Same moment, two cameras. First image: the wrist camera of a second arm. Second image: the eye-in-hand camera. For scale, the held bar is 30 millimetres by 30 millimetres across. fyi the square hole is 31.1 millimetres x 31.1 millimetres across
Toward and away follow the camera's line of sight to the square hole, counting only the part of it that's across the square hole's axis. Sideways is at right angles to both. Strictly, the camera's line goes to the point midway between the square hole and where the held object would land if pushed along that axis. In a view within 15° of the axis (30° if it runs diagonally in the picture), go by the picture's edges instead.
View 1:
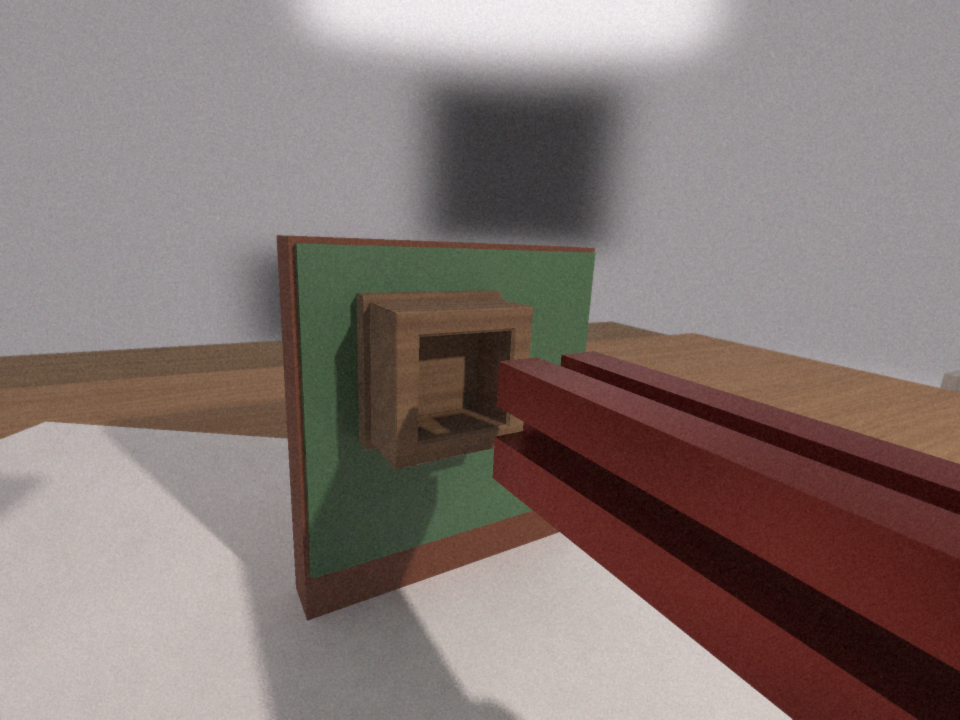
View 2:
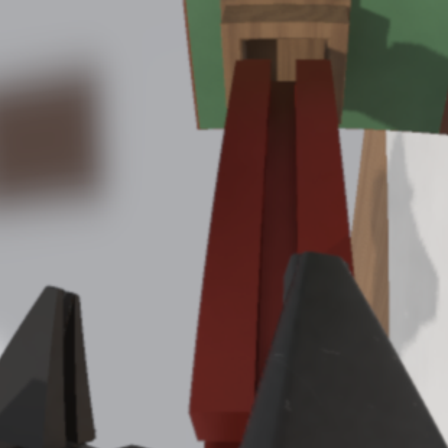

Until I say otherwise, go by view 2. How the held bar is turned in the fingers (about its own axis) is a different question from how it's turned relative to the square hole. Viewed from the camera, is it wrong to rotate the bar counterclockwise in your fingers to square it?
Yes
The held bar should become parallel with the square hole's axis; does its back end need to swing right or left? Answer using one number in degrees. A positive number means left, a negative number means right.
0
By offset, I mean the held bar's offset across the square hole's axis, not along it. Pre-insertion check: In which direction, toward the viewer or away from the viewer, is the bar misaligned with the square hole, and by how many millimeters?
Toward the viewer, 6 mm
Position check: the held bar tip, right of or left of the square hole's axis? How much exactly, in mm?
0 mm
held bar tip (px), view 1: [544, 412]
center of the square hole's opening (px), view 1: [467, 385]
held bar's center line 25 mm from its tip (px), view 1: [617, 450]
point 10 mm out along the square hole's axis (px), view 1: [485, 394]
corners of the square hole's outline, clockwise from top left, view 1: [420, 337], [513, 331], [507, 425], [419, 442]
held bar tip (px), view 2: [283, 97]
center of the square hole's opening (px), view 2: [284, 75]
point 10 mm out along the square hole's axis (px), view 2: [284, 87]
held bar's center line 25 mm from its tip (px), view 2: [282, 136]
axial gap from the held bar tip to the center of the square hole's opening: 29 mm
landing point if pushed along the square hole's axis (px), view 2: [283, 61]
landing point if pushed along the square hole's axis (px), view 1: [485, 381]
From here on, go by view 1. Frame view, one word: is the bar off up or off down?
up
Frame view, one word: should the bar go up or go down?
down
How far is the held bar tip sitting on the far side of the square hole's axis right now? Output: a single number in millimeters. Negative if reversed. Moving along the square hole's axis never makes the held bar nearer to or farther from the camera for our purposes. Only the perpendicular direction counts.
5
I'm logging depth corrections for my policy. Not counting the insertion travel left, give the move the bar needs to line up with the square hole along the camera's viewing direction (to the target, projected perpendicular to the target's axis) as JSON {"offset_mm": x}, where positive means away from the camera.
{"offset_mm": -5}
